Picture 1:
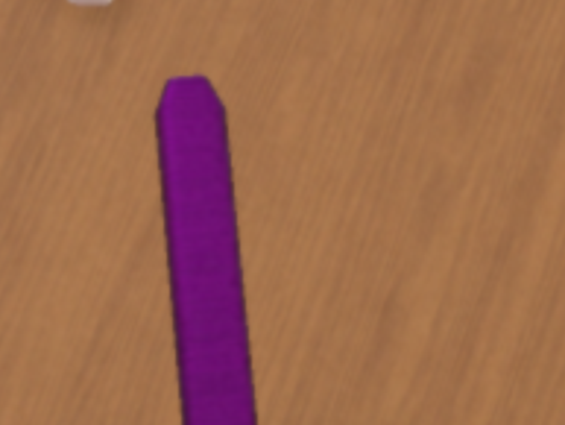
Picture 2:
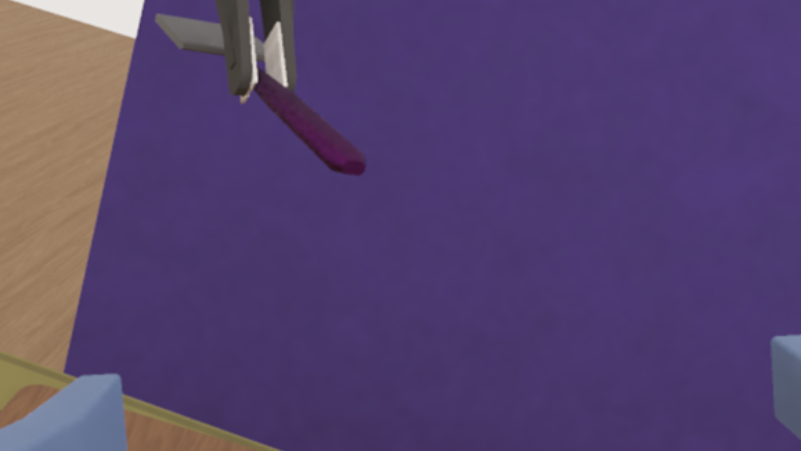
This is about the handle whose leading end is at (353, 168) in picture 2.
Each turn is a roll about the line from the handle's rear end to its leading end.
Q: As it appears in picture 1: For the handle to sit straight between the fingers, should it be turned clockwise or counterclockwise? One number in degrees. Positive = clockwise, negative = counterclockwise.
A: 0
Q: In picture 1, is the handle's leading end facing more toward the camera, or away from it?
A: Away
